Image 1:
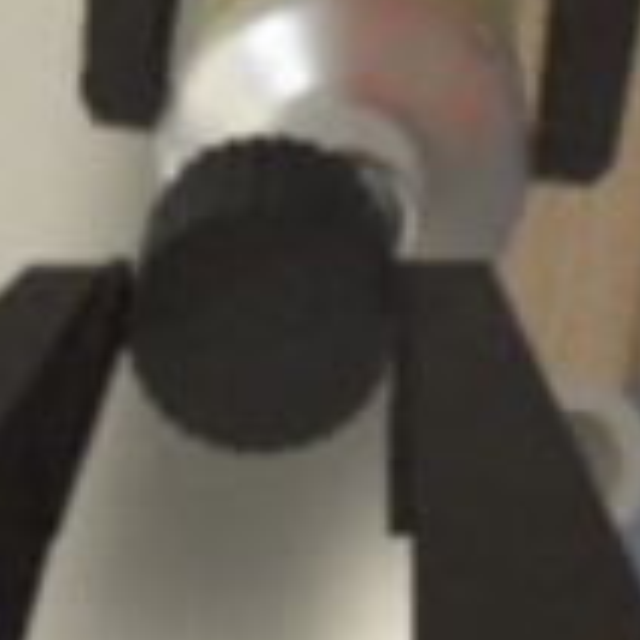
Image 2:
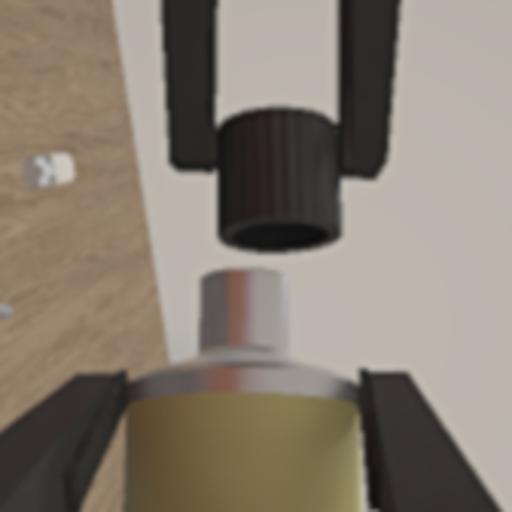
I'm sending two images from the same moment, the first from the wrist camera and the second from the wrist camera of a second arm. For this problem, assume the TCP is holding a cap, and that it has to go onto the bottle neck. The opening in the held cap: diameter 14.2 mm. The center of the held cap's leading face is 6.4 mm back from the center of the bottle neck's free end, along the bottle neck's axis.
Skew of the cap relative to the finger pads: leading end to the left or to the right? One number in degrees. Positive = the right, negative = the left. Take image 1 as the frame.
-2
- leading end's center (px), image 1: [267, 248]
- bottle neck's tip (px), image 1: [337, 225]
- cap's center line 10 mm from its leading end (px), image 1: [262, 298]
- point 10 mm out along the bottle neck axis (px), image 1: [332, 272]
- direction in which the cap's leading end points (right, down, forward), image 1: [-0.04, -0.32, 0.95]
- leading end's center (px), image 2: [280, 236]
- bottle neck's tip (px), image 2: [245, 279]
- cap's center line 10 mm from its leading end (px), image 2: [278, 171]
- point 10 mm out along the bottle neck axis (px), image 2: [245, 213]
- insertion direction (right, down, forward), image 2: [0.01, 0.98, -0.22]
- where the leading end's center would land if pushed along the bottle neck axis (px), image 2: [280, 279]
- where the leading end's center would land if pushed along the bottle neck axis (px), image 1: [273, 218]
